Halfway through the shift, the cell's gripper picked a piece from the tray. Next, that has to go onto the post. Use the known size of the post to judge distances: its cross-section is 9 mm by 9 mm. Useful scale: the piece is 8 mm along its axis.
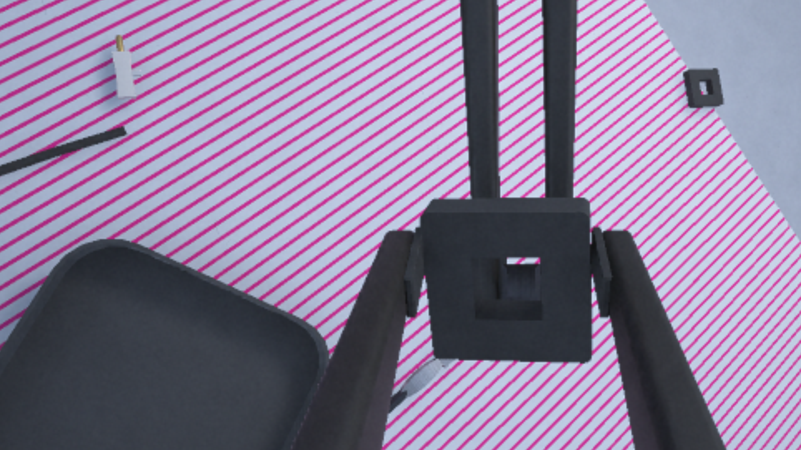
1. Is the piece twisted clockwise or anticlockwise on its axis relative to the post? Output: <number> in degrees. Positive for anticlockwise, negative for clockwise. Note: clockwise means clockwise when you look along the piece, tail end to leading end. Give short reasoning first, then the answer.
Across its leading end, its midline runs from [435, 270] to [591, 271]
Matched to the post, that would run from [435, 270] to [591, 271]
So it's rolled about 0°
So: 0
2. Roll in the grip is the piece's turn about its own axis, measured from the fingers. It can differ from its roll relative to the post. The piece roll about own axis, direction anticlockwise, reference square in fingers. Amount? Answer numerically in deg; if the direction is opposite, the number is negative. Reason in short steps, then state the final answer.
Across its leading end, its midline runs from [435, 270] to [591, 271]
Square in the fingers, that would run from [435, 266] to [591, 275]
So it's rolled about 3° anticlockwise
So: 3
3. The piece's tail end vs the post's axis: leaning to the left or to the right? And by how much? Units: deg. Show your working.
Leading end at [512, 271]
10 mm back along its center line: [506, 294]
If it were straight, that would be at [510, 266]
The difference has a component of 4.6 px to the left
At about 5.22 px/mm, that's 4.6 / 5.22 = 0.9 mm
Its tail end leans asin(0.9 / 10) = 5° that way, so its leading end points to the right
So: Left, 5 deg
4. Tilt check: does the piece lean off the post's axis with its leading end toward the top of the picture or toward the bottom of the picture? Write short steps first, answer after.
Leading end at [512, 271]
10 mm back along its center line: [506, 294]
If it were straight, that would be at [510, 266]
The difference has a component of 26.7 px toward the bottom of the picture
At about 5.25 px/mm, that's 26.7 / 5.25 = 5.1 mm
Its tail end leans asin(5.1 / 10) = 31° that way, so its leading end points toward the top of the picture
So: Up
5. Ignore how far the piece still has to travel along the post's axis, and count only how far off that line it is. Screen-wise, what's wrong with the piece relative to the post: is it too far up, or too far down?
It's too far up on the screen.
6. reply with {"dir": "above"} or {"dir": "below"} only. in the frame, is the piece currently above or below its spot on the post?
{"dir": "above"}
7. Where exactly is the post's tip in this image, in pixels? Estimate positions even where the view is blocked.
[521, 282]
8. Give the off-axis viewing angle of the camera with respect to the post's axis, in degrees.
4 deg
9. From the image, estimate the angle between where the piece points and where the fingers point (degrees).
10 deg
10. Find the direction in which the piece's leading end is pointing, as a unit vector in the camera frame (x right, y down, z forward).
[0.14, -0.33, 0.93]
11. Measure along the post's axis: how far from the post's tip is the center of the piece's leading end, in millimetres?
Can't tell exactly from nearly end-on: about 9 to 26 mm. A side view would settle it.
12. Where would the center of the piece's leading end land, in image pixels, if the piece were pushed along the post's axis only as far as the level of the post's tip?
[515, 278]
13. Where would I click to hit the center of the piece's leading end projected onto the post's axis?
[518, 275]
